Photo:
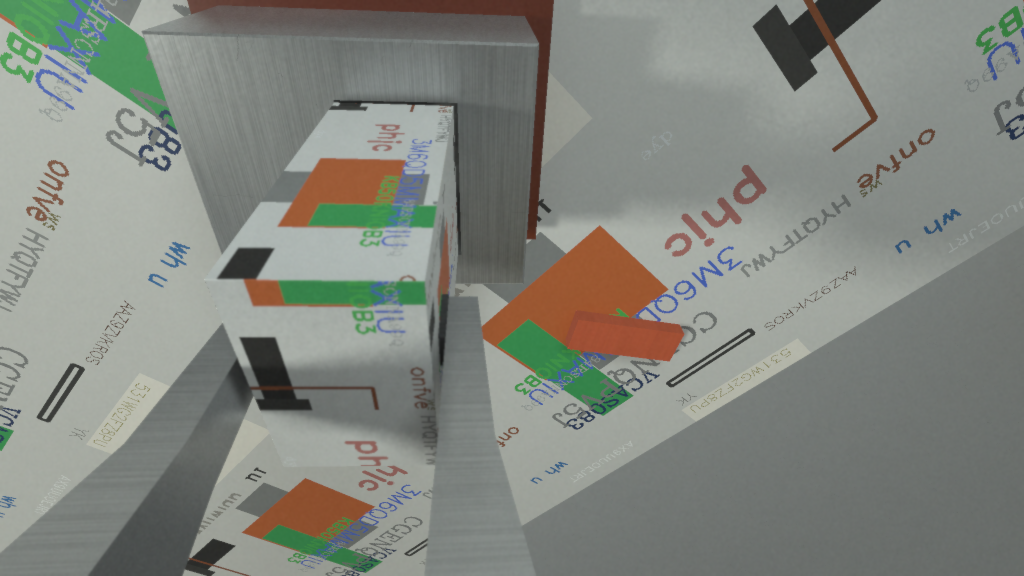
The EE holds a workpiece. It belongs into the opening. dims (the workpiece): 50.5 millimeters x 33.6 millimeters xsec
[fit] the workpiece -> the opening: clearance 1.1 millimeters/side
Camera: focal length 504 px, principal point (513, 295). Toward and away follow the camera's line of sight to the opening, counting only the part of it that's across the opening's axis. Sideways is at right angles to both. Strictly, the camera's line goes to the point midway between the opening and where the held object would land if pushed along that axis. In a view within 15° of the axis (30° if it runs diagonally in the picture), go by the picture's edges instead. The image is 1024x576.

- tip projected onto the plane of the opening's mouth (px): (403, 181)
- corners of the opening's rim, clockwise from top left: (333, 100), (457, 102), (461, 255), (359, 254)
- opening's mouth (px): (404, 185)
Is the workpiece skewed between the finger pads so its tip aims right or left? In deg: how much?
right, 1.2°
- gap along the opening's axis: 0.3 cm
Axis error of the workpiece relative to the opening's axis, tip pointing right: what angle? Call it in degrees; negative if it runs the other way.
0.5
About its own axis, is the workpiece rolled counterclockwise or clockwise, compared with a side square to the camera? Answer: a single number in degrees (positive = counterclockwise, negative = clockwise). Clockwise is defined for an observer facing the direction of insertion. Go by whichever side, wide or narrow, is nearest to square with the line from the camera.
19.7
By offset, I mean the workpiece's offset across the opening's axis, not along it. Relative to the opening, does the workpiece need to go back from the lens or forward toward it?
Back from the lens, 1 mm.
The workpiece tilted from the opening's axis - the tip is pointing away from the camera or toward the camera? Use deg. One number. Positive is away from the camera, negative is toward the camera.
-2.3
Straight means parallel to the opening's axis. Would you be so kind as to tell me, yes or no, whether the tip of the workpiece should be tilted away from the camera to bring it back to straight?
Yes
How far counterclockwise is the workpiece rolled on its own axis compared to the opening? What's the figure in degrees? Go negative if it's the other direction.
0.0
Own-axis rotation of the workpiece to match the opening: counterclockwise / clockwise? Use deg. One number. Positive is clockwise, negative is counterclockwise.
0.0
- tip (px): (402, 185)
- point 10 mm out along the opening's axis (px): (400, 199)
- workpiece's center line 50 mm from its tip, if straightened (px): (378, 274)
